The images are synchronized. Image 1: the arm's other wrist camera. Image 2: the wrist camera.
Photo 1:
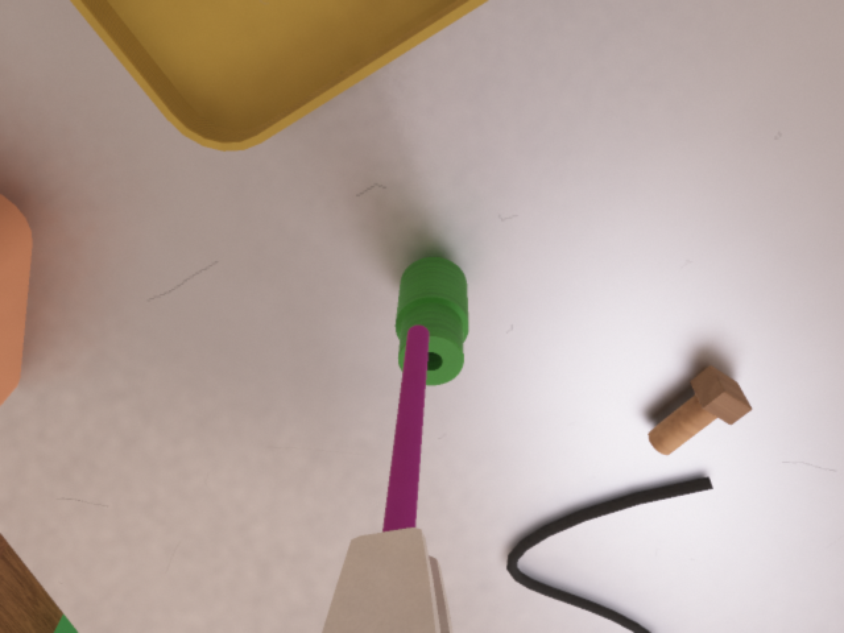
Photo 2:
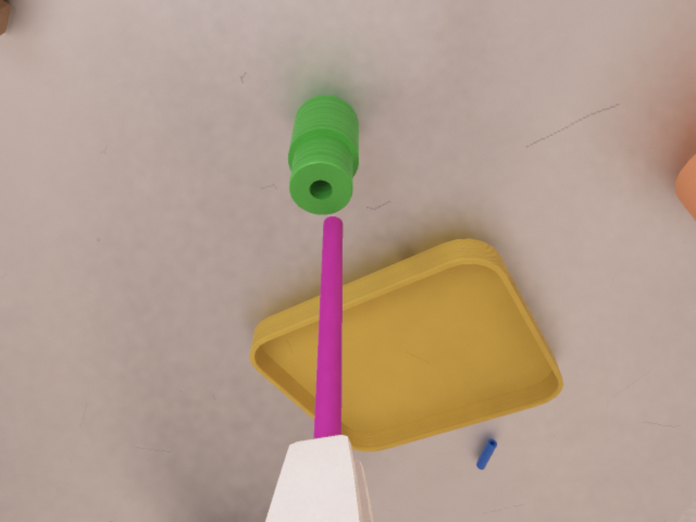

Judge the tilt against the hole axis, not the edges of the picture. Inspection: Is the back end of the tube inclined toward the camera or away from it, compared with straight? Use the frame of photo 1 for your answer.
The back end is inclined 4° toward the camera.
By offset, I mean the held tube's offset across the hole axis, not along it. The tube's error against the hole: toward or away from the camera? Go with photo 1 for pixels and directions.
Toward
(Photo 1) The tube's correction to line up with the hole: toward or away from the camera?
Away
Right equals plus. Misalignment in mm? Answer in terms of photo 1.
-4.1 mm
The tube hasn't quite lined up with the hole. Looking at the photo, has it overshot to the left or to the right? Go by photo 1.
It has overshot to the left.
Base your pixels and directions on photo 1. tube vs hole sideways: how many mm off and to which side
4.1 mm, left
